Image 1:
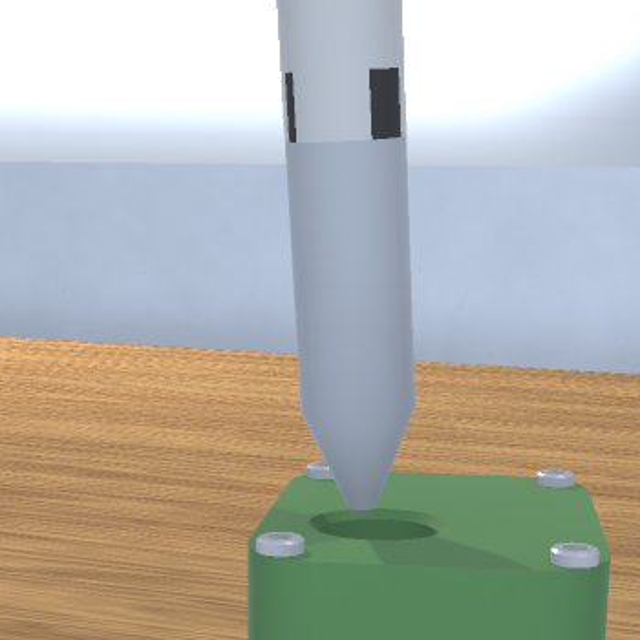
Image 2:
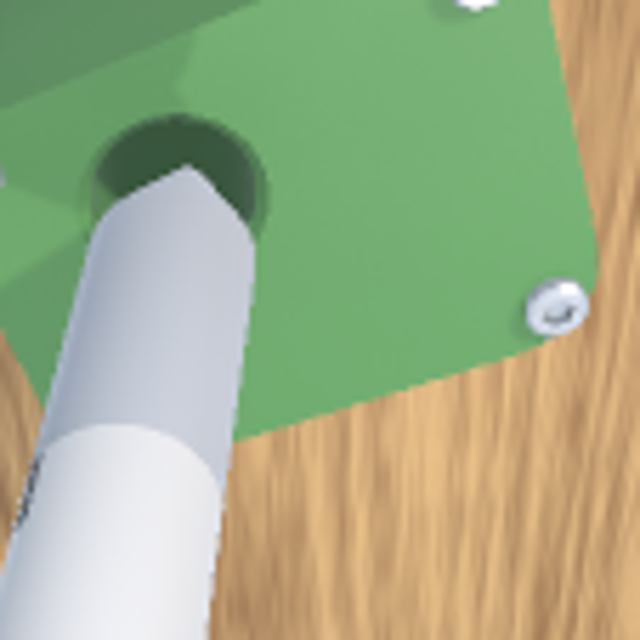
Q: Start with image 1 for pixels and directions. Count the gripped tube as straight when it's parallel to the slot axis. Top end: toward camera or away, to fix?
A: away
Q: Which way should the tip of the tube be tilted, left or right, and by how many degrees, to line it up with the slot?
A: Left, 3.4 degrees
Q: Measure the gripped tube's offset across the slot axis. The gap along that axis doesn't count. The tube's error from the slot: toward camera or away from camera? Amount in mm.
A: Away from camera, 2.8 mm.
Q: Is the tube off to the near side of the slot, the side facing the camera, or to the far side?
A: far
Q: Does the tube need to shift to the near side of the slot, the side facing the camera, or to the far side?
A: near
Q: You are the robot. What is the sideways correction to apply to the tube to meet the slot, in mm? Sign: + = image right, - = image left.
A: +2.5 mm
